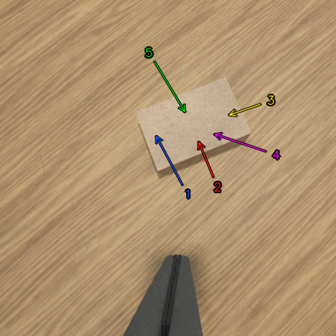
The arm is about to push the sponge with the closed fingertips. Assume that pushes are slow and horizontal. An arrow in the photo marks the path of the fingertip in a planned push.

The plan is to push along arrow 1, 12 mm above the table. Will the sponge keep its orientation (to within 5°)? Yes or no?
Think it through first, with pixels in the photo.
The push goes from [182, 184] to [156, 136].
In the photo, it goes mostly up.
The center of mass is at [193, 126].
The push's line passes left of the center of mass.
Pushing up, left of the center of mass, turns it clockwise.
Answer: No
